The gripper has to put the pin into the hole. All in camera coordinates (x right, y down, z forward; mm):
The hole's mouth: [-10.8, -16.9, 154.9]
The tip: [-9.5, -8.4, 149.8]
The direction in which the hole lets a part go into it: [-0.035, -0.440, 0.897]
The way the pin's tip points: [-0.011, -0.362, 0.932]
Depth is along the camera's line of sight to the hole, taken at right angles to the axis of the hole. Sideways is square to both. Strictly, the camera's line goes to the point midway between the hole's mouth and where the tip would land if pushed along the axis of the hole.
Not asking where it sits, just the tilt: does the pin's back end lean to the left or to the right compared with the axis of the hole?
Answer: Left
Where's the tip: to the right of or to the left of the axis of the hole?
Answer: Right
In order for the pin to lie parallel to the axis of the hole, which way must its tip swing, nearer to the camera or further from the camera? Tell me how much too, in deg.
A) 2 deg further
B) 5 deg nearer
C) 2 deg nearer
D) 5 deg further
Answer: B
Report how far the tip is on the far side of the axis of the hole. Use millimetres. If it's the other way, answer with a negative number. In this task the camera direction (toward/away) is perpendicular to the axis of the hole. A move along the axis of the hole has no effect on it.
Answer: 5.3
